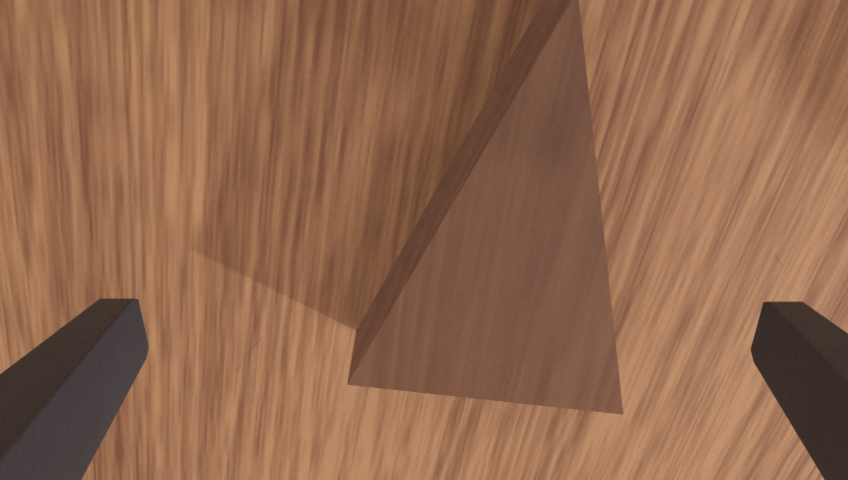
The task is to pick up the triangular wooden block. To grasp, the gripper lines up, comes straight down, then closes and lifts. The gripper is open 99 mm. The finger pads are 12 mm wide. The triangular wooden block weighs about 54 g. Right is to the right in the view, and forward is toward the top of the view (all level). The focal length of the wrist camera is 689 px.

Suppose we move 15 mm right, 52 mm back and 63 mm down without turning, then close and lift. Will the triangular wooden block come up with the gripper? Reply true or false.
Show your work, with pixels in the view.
Open fingertips: [315, 350] and [673, 351]
Their height above the table: 10 mm
Way in: clear.
The fingers overlap it by 15 mm from their tips.
Width at the pads: 71 mm
Once gripped, the pads press on it about 5° from head-on.
Weight: about 54 g
Center of mass: [506, 264], 31 mm horizontally from the middle of where it's gripped
The pads can hold that.
Answer: true

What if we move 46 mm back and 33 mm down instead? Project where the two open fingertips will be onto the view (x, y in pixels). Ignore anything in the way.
[231, 406] and [654, 408]

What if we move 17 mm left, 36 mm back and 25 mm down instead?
[139, 395] and [591, 397]

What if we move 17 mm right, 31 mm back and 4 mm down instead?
[272, 451] and [801, 454]

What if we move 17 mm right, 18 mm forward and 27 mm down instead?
[270, 162] and [809, 164]
